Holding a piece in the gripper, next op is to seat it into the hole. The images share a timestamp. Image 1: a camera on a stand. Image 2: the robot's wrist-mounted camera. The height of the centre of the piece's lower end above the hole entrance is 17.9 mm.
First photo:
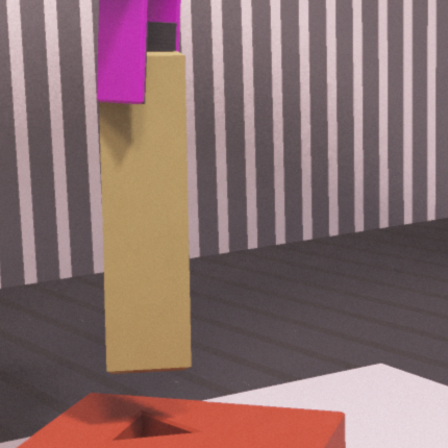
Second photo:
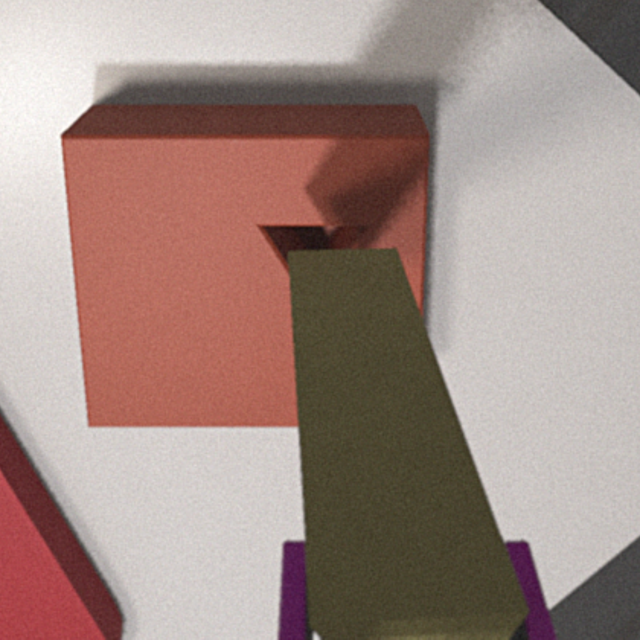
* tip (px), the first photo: x=145, y=367
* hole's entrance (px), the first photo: x=149, y=427
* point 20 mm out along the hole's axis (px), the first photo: x=146, y=368
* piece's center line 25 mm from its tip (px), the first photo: x=143, y=292
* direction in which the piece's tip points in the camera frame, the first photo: [0.02, 0.99, 0.12]
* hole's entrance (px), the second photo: x=314, y=254
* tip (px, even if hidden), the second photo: x=341, y=275
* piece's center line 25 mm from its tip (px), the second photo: x=352, y=330
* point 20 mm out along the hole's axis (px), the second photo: x=313, y=291
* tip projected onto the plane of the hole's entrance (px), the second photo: x=340, y=243
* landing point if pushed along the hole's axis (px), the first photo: x=147, y=419

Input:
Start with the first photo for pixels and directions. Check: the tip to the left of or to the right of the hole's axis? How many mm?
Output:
left, 0.4 mm

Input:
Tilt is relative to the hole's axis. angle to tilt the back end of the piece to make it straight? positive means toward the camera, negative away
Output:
+4°

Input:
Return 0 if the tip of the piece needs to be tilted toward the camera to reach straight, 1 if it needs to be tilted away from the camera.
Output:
1

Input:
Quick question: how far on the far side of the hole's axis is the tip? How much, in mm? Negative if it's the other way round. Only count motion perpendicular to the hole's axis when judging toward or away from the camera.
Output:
8.0

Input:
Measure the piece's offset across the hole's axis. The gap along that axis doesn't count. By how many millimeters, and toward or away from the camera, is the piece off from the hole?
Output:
8.0 mm away from the camera.

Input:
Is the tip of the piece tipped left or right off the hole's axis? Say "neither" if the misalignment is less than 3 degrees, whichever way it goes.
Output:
neither
